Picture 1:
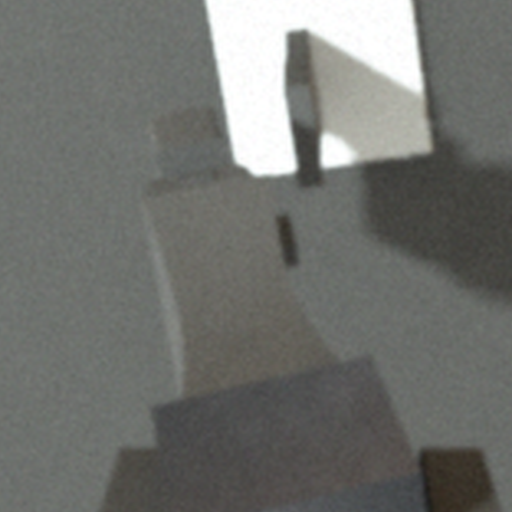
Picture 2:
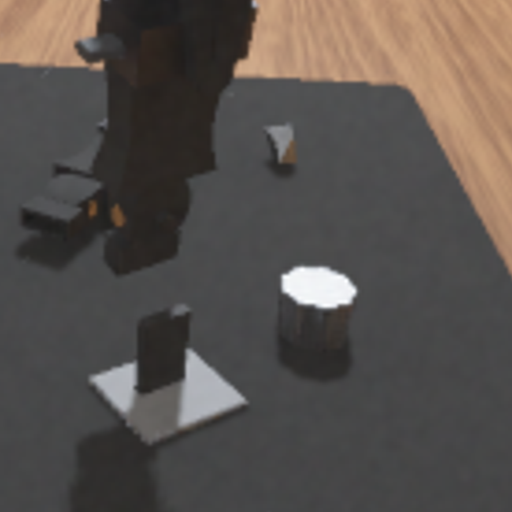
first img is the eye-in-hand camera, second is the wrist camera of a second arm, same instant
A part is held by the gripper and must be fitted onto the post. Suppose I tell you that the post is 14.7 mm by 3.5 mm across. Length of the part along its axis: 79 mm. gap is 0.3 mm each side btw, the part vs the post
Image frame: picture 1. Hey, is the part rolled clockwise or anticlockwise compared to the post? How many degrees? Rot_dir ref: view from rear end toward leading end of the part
1° clockwise

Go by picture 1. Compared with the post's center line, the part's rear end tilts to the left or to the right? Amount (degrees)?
12° right

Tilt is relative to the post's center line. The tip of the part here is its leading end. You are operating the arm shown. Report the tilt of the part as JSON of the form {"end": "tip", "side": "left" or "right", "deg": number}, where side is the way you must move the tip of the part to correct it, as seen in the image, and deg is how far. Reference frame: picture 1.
{"end": "tip", "side": "right", "deg": 12}

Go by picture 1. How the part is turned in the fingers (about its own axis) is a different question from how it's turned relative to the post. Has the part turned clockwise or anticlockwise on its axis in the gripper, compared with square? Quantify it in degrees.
8° anticlockwise

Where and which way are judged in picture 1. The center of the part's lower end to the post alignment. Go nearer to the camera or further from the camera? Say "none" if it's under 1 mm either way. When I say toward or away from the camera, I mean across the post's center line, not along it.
Nearer
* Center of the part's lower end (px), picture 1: (191, 178)
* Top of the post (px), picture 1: (303, 137)
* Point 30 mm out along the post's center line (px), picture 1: (302, 248)
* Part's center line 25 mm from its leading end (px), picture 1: (219, 282)
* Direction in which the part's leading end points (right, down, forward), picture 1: [-0.20, -0.29, 0.93]
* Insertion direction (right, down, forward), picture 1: [0.00, -0.27, 0.96]
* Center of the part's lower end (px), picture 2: (139, 258)
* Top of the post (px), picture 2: (165, 315)
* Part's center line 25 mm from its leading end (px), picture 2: (150, 187)
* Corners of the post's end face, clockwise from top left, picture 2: (138, 319), (183, 304), (191, 310), (145, 326)
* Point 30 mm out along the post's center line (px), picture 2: (172, 216)
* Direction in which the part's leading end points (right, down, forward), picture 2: [-0.06, 0.77, 0.63]
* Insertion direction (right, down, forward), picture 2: [-0.01, 0.88, 0.47]
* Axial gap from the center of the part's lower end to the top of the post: 9.5 mm
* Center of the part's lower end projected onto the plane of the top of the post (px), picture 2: (138, 288)
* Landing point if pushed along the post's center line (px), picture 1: (197, 146)
